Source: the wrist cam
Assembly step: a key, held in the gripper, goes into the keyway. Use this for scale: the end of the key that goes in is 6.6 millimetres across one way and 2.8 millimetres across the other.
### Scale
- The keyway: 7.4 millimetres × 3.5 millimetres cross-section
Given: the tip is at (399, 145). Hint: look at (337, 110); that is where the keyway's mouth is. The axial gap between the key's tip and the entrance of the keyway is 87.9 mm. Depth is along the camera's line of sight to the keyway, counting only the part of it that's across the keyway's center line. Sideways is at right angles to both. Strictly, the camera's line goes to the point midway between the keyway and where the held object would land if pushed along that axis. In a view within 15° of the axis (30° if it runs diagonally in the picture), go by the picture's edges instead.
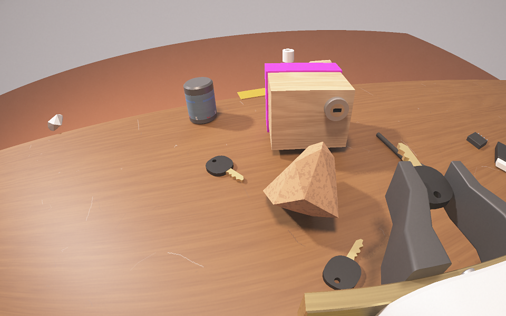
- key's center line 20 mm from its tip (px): (418, 171)
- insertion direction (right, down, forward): [-0.02, -0.62, 0.79]
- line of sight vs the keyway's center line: 34°
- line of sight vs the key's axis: 51°
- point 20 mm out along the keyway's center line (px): (344, 123)
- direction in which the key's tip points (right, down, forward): [-0.09, -0.64, 0.77]
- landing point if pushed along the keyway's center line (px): (347, 78)
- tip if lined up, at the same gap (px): (376, 185)
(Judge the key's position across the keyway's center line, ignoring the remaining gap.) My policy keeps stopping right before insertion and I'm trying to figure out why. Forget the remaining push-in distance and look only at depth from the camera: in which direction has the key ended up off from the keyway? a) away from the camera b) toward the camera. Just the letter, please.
b
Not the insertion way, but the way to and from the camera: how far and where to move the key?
19 mm farther from the camera
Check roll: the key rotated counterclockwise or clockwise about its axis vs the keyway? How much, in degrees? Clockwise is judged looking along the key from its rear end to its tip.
Unclear from this view: probably between 28° clockwise and 7° counterclockwise. A closer look or another angle would help.
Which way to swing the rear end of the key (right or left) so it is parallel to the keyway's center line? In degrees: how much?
2° left
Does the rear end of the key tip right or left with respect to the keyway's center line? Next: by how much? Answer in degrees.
2° right
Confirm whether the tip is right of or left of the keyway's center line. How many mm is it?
22 mm right
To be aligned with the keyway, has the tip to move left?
yes
